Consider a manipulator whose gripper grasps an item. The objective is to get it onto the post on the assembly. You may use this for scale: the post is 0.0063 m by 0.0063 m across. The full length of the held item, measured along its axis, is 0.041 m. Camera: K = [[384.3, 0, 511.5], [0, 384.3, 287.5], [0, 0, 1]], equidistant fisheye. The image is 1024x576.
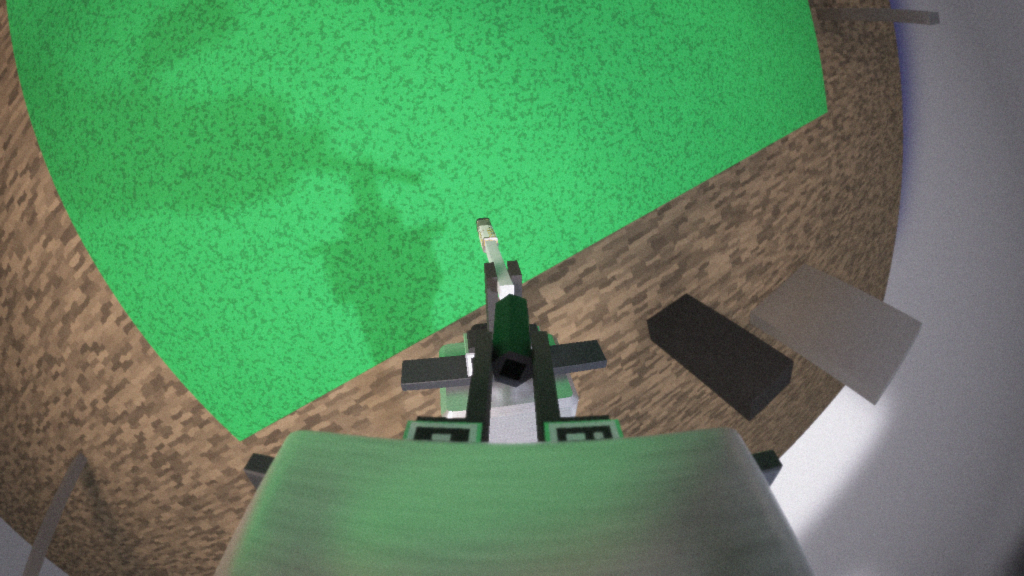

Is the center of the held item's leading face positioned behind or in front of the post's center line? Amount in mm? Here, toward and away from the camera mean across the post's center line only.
behind, 0.2 mm
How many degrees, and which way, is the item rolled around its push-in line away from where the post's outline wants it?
23.4° clockwise.
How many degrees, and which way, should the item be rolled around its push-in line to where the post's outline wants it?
23.4° counterclockwise.
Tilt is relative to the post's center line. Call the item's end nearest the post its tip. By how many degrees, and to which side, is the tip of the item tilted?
8.4° to the right
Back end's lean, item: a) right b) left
b
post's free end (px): (506, 292)
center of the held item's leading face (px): (512, 308)
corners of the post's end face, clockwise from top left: (499, 286), (513, 284), (514, 298), (499, 299)
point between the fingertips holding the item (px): (512, 348)
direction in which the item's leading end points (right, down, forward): [0.00, -0.41, 0.91]
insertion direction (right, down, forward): [-0.16, -0.40, 0.90]
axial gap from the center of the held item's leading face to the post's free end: 15.7 mm
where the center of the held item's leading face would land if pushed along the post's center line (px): (506, 292)
